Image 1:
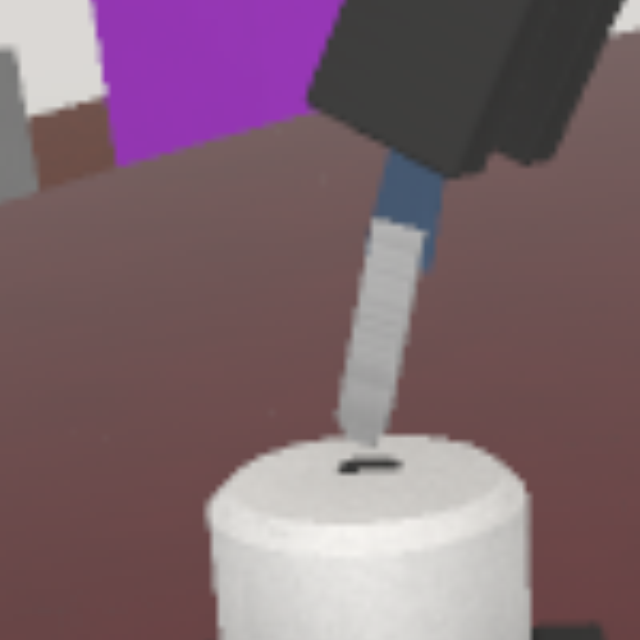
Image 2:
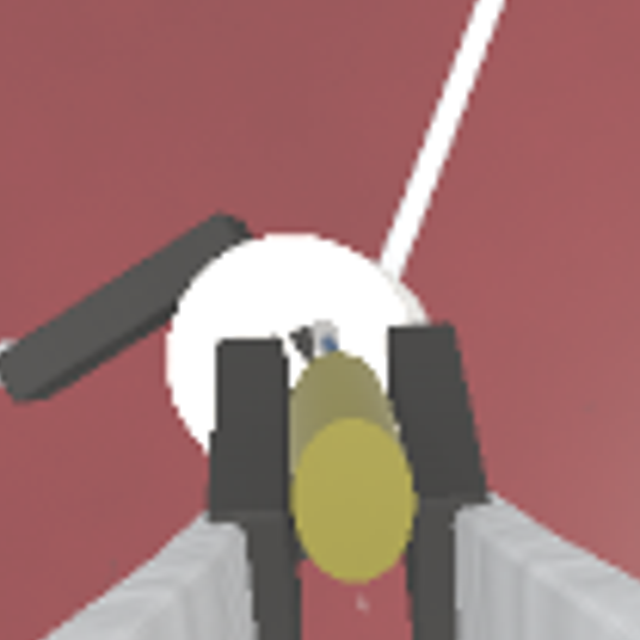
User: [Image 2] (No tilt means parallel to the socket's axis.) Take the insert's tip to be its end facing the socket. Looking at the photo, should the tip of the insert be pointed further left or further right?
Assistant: It should be pointed further right.

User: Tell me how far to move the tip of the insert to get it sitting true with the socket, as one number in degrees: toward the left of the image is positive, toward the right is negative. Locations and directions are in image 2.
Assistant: -8°

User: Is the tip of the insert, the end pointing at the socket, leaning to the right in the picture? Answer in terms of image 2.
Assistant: No

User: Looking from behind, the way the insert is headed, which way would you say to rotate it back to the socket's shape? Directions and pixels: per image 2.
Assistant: Counterclockwise.

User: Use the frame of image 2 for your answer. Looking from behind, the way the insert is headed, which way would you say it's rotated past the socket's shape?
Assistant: Clockwise.

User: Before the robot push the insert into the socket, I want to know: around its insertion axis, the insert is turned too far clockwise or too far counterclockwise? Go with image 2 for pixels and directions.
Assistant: Too far clockwise

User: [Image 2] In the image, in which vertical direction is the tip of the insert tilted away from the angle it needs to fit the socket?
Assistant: Up

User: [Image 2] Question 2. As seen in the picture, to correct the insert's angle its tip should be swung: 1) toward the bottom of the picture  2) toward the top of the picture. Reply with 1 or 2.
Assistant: 1

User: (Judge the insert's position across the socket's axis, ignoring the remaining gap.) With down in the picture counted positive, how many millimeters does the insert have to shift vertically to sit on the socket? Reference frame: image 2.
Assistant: 1.1 mm

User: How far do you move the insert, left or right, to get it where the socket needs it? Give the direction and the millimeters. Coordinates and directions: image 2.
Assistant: 1.1 mm left

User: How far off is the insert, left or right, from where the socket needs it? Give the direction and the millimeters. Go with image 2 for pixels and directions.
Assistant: 1.1 mm right

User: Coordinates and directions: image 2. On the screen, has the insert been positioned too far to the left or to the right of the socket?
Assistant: It has been positioned too far to the right.
